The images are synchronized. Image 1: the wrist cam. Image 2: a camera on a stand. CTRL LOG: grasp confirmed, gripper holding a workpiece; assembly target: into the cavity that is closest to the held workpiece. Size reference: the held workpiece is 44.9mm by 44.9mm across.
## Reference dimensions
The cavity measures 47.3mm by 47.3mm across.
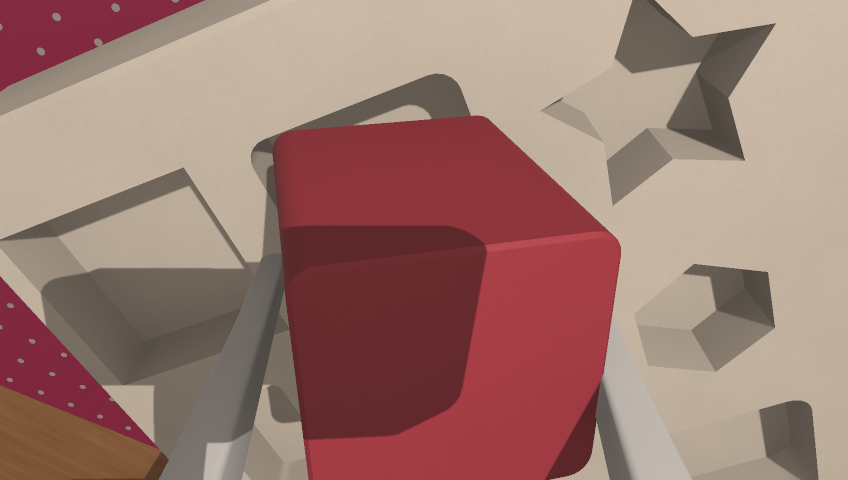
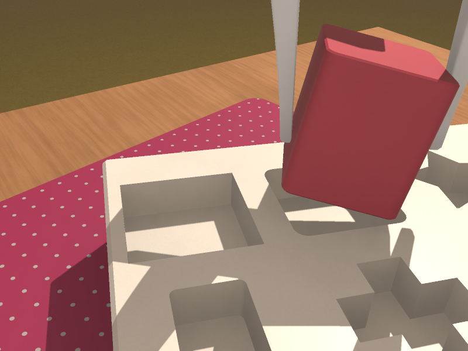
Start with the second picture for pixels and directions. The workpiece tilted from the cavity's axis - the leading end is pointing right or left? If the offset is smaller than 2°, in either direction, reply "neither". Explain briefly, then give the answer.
Leading end at (335, 178)
50 mm back along its center line: (380, 62)
If it were straight, that would be at (355, 61)
The difference has a component of 25.7 px right
At about 2.87 px/mm, that's 25.7 / 2.87 = 9.0 mm
Its back end leans asin(9.0 / 50) = 10° that way, so its leading end points left
Answer: left
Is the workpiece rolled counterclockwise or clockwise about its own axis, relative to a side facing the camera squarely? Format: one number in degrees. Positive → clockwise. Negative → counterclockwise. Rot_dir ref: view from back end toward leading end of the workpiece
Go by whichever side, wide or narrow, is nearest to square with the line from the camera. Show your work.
Across its leading end, its midline runs from (283, 165) to (386, 192)
Square to the camera, that would run from (285, 159) to (387, 198)
So it's rolled about 13° counterclockwise
Answer: -13
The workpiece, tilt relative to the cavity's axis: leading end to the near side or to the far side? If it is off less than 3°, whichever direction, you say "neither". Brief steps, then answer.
If it were straight, the workpiece would be seen about 58° from end-on
It's seen about 64° from end-on
Its back end leans 64 - 58 = 6° to the far side, so its leading end points to the near side
Answer: near side
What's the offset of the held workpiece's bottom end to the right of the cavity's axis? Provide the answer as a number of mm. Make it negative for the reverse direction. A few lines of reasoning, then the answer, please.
Leading end at (335, 178), cavity at (331, 194)
Gap along the axis ≈ 8.3 mm
Pushed straight in, it lands at (332, 195)
Its miss has a component of 1.0 px right
Scale that way ≈ 2.43 px/mm
Offset = 1.0 / 2.43 = 0.4 mm
Answer: 0.4
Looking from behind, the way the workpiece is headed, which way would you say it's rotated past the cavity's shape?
Clockwise.
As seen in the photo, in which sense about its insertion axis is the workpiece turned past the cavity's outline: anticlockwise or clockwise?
clockwise
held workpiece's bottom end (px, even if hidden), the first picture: (390, 223)
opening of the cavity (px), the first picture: (388, 201)
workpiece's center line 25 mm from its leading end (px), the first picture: (416, 284)
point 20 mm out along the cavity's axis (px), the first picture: (388, 251)
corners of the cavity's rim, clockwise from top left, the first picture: (241, 148), (452, 65), (520, 249), (337, 310)
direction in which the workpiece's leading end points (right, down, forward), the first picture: [-0.23, -0.45, 0.86]
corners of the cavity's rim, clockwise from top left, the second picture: (261, 170), (357, 159), (411, 221), (298, 237)
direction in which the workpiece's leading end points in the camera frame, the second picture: [-0.23, 0.84, 0.48]
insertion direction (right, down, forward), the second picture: [-0.03, 0.84, 0.55]
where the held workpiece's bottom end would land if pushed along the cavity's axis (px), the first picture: (390, 204)
